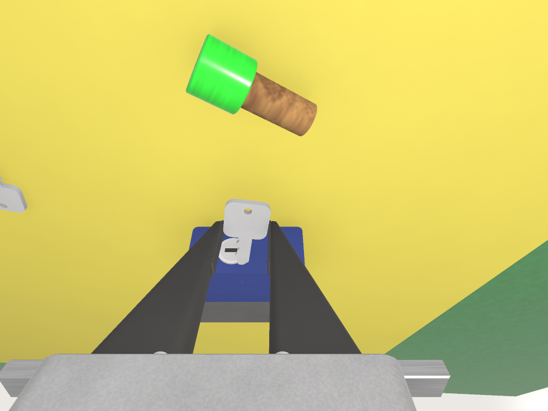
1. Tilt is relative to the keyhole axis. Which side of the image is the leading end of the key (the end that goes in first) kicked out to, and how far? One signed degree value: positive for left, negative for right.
11°
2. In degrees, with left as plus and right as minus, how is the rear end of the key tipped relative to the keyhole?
-11°
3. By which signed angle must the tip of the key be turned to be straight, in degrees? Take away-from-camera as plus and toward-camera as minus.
+10°
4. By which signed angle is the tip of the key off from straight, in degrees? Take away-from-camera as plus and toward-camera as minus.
-10°
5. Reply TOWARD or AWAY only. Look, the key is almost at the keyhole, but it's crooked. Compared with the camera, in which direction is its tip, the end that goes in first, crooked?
TOWARD
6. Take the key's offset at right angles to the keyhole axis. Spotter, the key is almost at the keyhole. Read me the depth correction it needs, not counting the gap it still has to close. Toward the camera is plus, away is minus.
-11 mm
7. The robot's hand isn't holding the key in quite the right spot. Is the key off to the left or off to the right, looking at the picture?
It's off to the right.
